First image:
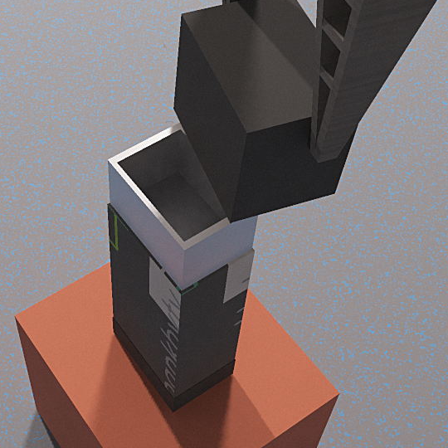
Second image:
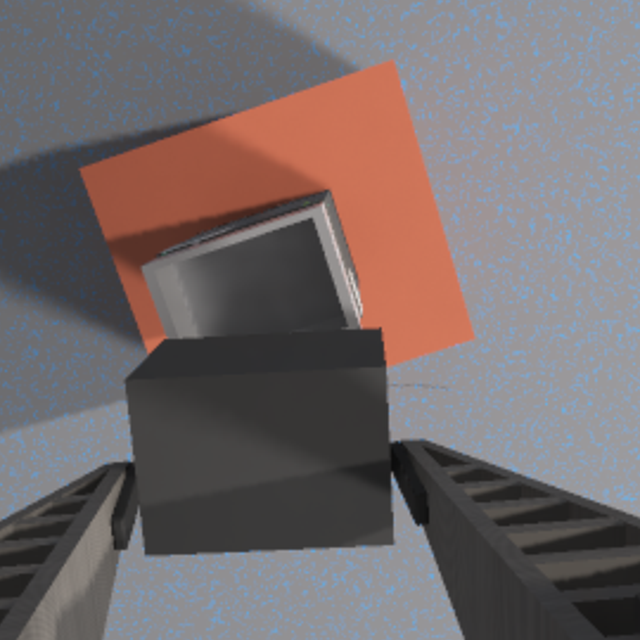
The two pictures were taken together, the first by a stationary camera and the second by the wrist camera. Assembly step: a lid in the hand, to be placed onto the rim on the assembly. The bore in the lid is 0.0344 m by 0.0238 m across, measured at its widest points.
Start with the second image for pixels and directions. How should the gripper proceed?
Roll the lid 15° anticlockwise, as seen from its tail end. Move the lid 4 mm to the left and 20 mm toward the top of the picture. Then guide it straight on.
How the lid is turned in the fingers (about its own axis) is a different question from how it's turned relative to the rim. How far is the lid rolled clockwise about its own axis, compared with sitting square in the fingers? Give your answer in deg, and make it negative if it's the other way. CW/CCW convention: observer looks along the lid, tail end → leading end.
0
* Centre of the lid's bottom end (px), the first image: x=251, y=150
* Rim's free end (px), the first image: x=182, y=182
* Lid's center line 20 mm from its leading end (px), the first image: x=261, y=96
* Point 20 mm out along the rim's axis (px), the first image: x=185, y=129
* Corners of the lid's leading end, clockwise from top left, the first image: x=173, y=109, x=269, y=85, x=334, y=194, x=230, y=223
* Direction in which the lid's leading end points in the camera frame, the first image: [-0.02, 0.60, 0.80]
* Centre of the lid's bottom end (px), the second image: x=277, y=409
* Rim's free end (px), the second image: x=251, y=298
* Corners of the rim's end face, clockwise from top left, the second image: x=140, y=266, x=321, y=205, x=361, y=330, x=185, y=387
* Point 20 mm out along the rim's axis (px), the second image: x=241, y=314
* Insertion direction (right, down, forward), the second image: [0.02, -0.27, 0.96]
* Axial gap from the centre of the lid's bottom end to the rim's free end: 1 mm
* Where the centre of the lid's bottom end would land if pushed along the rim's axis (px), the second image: x=278, y=408
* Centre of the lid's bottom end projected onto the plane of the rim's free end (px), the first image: x=250, y=152
